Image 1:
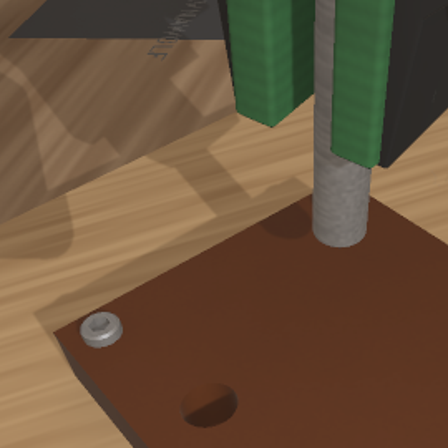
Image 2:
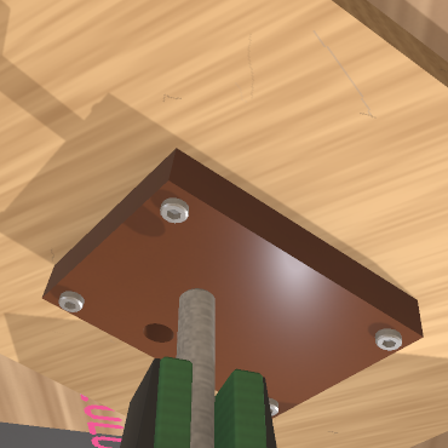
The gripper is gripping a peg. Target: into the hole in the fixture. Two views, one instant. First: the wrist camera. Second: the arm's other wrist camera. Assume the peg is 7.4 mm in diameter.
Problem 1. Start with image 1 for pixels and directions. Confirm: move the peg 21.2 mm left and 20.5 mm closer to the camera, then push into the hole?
Not yet. Swing the peg's tail end 5° left and 5° farther from the camera, pivoting on its tip. Then make that move, and slide it straight in.
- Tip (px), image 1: [339, 232]
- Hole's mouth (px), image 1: [209, 404]
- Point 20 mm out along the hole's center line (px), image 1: [171, 283]
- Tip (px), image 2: [197, 296]
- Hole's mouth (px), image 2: [158, 333]
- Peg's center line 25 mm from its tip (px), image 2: [193, 429]
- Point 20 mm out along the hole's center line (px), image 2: [140, 420]
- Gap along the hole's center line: 7.8 mm
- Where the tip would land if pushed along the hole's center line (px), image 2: [202, 264]
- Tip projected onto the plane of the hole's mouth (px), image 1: [342, 277]
